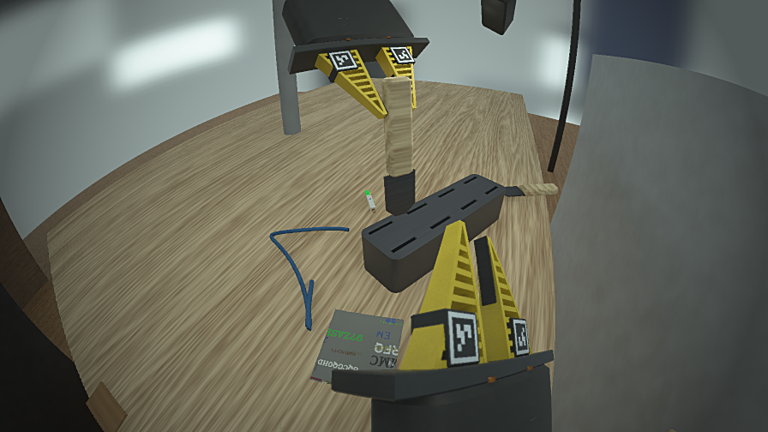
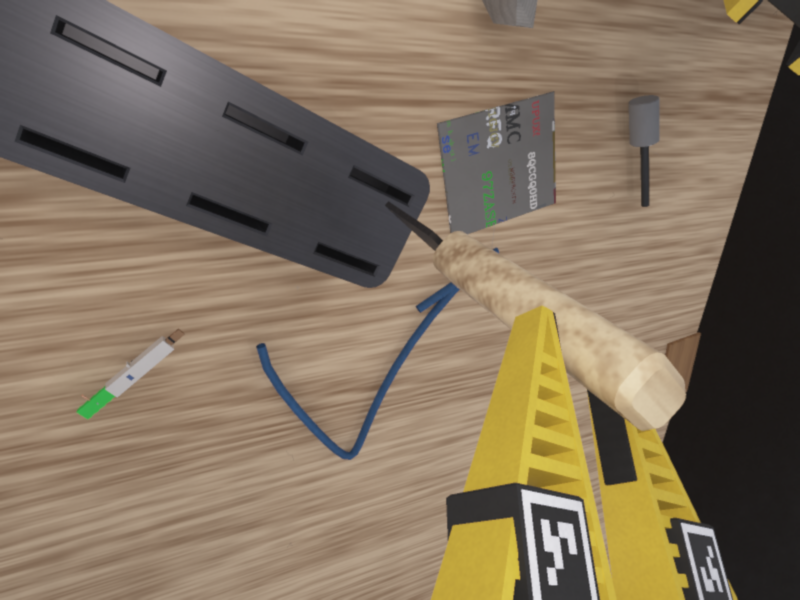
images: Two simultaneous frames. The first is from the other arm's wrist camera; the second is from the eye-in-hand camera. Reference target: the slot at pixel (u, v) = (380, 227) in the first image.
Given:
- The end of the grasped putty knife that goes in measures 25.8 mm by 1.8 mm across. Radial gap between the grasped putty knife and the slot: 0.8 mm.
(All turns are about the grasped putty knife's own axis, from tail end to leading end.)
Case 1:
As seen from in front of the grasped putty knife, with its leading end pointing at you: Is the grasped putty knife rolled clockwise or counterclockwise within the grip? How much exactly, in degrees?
Counterclockwise, 11°
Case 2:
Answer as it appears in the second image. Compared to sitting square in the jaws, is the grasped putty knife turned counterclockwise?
No
